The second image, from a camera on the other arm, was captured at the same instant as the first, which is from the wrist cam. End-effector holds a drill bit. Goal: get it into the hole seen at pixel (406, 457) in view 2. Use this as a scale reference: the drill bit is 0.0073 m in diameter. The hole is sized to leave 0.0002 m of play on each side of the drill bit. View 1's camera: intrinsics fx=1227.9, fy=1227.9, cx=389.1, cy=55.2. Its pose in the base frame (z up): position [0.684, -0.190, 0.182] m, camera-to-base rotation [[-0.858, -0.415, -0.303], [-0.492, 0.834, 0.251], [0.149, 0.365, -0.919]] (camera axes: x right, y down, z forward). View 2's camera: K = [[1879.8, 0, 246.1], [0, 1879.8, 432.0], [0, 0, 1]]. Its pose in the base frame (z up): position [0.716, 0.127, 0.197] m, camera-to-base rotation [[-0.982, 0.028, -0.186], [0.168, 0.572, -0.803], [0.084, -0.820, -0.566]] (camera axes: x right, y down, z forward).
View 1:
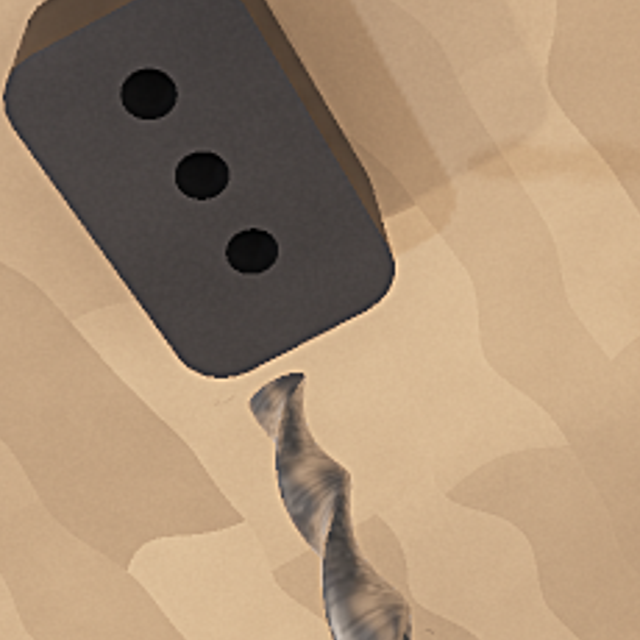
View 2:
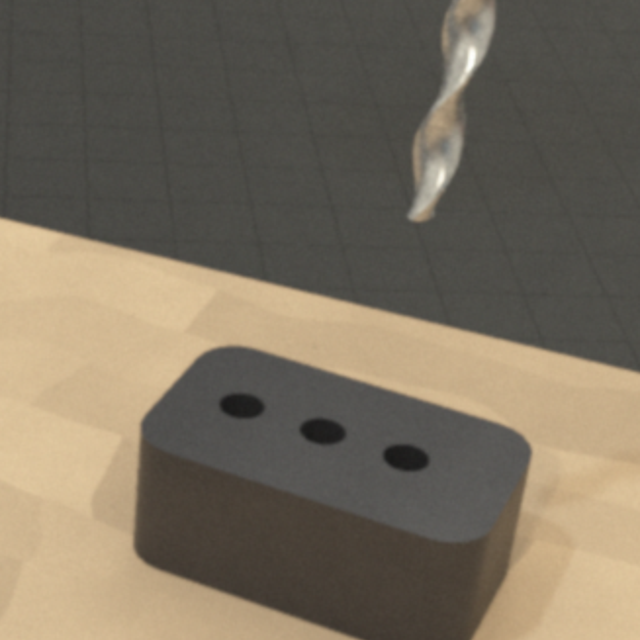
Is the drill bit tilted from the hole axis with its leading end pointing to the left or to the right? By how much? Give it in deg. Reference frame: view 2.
5° left
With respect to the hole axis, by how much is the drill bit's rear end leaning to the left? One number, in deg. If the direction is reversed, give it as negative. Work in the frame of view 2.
-5
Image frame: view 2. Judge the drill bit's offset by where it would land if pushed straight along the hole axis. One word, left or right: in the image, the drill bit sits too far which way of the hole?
left
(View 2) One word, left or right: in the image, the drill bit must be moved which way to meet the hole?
right
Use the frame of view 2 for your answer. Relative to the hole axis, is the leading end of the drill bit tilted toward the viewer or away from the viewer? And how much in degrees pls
8° toward
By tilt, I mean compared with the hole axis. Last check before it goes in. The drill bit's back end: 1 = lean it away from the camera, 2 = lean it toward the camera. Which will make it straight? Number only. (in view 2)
2
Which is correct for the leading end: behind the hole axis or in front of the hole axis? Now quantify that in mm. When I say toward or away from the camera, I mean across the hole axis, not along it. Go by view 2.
4.8 mm behind
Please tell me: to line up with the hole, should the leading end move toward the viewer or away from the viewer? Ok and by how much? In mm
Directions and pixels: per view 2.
4.8 mm toward
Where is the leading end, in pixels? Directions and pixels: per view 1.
[277, 391]
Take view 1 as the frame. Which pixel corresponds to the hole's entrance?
[252, 251]
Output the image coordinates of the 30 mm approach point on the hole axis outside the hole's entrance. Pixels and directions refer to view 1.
[263, 375]
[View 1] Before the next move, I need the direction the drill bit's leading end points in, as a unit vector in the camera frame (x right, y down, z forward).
[-0.31, -0.32, 0.89]
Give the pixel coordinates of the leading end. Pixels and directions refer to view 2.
[420, 214]
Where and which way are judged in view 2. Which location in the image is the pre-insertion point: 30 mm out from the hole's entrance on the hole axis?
[431, 298]
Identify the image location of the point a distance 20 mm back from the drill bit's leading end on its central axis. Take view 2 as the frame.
[452, 88]
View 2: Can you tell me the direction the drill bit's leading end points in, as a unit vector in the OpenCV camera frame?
[-0.19, 0.87, 0.45]
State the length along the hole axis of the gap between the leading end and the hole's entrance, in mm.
41.3
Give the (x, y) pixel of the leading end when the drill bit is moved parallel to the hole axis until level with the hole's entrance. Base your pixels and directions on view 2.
[386, 437]
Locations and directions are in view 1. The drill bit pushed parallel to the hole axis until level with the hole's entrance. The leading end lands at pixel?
[258, 215]
